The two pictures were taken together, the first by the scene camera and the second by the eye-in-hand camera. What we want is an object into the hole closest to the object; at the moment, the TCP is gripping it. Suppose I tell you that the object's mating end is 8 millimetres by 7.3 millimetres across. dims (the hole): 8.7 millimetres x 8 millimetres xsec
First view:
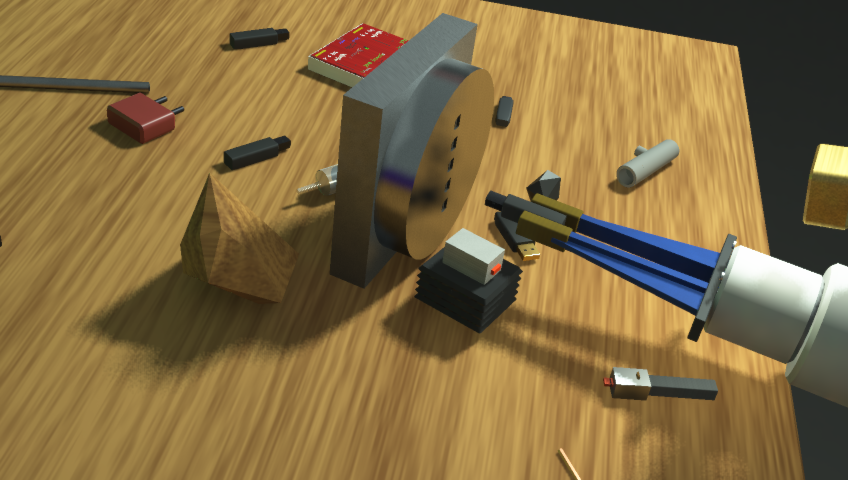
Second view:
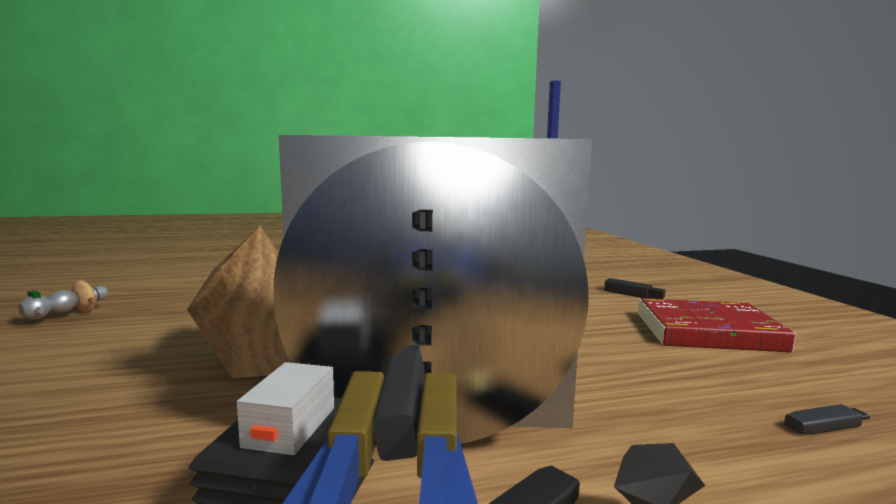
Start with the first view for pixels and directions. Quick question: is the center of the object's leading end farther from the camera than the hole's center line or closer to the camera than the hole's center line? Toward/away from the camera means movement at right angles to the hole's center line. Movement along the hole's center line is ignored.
closer
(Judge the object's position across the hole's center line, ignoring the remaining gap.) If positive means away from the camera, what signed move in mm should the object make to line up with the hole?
+3 mm
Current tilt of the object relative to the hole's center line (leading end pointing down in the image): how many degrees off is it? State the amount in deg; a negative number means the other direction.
-1
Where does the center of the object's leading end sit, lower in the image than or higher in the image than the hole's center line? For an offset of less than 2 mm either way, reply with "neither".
neither
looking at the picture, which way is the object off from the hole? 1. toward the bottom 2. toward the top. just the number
2
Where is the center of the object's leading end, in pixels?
(487, 198)
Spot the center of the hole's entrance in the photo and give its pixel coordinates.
(447, 185)
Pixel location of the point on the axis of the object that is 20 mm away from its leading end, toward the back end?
(516, 209)
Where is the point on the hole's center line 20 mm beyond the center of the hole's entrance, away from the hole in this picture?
(476, 196)
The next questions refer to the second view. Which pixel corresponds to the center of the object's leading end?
(411, 355)
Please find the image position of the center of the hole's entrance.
(421, 335)
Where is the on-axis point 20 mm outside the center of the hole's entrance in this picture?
(417, 354)
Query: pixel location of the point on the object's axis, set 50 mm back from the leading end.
(395, 436)
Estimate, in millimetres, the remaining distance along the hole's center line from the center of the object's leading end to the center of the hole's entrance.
28 mm
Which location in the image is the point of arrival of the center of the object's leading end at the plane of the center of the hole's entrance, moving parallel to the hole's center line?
(418, 328)
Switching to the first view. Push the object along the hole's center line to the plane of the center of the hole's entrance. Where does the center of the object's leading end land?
(447, 183)
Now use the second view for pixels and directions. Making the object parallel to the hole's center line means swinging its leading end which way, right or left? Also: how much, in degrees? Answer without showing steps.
right, 1 degree
